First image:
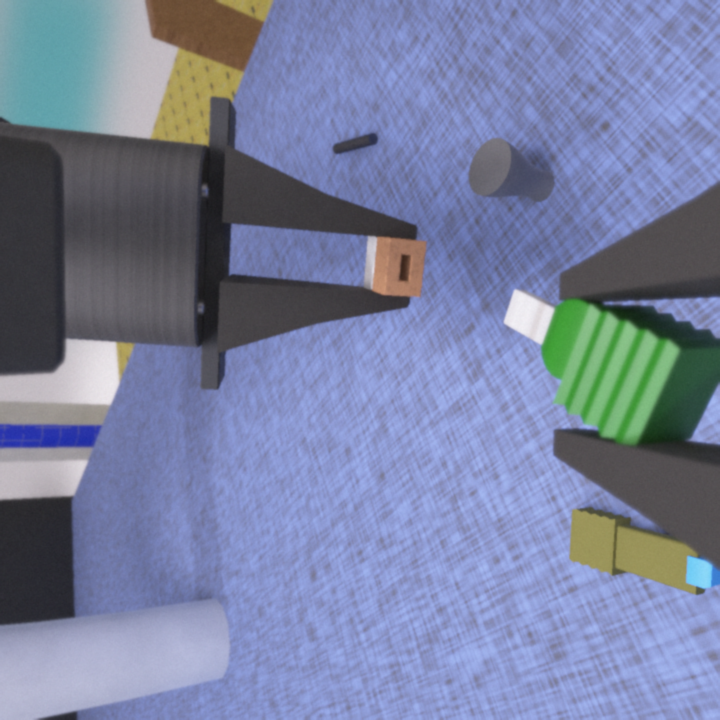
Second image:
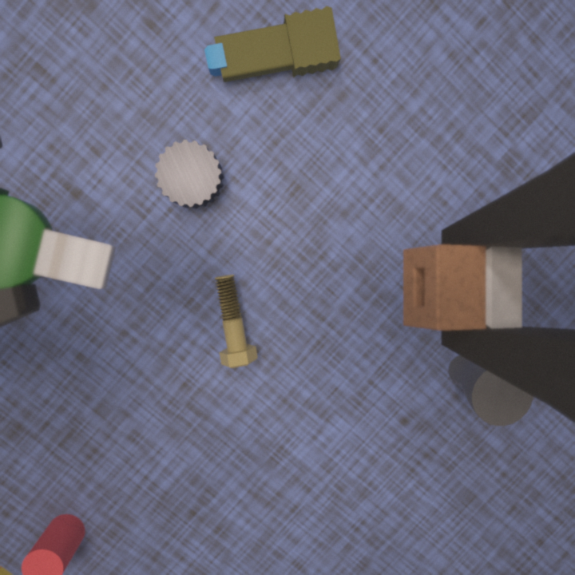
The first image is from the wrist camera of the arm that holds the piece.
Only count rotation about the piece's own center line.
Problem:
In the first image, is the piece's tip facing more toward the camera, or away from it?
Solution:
away
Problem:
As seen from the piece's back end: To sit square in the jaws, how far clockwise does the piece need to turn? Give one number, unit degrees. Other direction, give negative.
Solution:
4
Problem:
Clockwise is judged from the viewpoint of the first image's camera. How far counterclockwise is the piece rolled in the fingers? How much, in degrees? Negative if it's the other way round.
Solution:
4
